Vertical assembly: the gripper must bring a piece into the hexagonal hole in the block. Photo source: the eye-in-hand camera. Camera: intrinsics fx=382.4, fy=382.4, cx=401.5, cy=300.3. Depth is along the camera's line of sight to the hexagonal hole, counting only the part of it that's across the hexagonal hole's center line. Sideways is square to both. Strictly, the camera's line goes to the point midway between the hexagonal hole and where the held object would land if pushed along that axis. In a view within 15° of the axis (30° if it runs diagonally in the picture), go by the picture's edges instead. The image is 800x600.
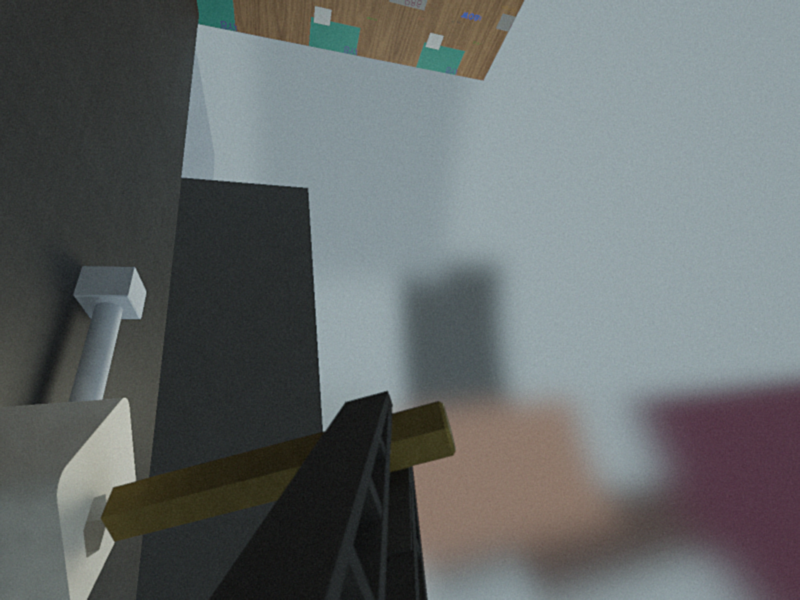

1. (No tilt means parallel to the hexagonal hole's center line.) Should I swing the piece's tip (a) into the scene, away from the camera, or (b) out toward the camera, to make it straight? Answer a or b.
b

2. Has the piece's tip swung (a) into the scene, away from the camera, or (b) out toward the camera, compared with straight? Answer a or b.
a

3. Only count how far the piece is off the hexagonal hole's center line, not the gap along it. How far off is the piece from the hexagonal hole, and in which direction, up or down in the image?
2.3 mm up

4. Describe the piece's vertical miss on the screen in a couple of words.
Too far up

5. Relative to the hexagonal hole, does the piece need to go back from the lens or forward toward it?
Forward toward the lens, 3.1 mm.

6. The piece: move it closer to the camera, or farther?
Closer

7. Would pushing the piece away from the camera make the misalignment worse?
Yes

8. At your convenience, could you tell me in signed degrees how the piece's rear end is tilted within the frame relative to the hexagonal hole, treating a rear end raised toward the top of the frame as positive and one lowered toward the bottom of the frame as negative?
+5°

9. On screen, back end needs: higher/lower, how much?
Lower, 5°

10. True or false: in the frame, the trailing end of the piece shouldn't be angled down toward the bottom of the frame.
False
